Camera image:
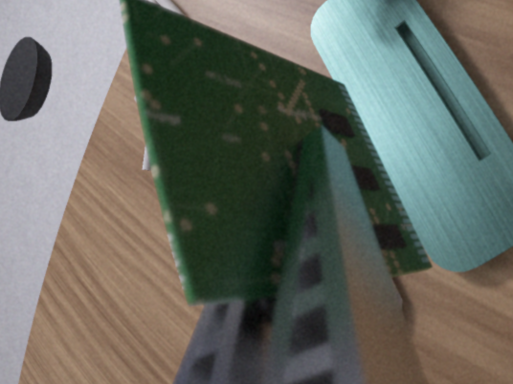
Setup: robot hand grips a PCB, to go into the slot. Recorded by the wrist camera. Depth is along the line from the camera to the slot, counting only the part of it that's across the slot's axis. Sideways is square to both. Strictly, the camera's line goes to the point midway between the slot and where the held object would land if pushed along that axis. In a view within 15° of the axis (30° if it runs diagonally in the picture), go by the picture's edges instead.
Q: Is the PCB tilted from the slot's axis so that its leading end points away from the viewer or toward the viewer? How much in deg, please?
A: toward, 4.9 degrees
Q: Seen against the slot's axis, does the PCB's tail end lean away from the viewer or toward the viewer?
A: away
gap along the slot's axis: 38.2 mm
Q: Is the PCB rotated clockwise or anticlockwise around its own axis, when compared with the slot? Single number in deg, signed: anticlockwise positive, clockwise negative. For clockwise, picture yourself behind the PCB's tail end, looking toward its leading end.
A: -1.7
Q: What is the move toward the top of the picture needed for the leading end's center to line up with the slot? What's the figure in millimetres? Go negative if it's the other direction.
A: 27.9
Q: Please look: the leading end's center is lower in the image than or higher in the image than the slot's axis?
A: lower
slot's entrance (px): (440, 86)
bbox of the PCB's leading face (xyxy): [341, 86, 431, 267]
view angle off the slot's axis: 22.4 degrees
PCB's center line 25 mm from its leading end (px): (323, 159)
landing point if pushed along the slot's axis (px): (431, 182)
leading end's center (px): (383, 171)
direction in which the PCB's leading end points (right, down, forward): [0.57, 0.22, 0.80]
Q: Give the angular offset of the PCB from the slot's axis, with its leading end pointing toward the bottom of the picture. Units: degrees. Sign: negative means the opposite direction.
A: -3.1
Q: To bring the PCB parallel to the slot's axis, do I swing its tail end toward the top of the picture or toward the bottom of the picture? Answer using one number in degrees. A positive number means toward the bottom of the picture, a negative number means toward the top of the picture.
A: -3.1
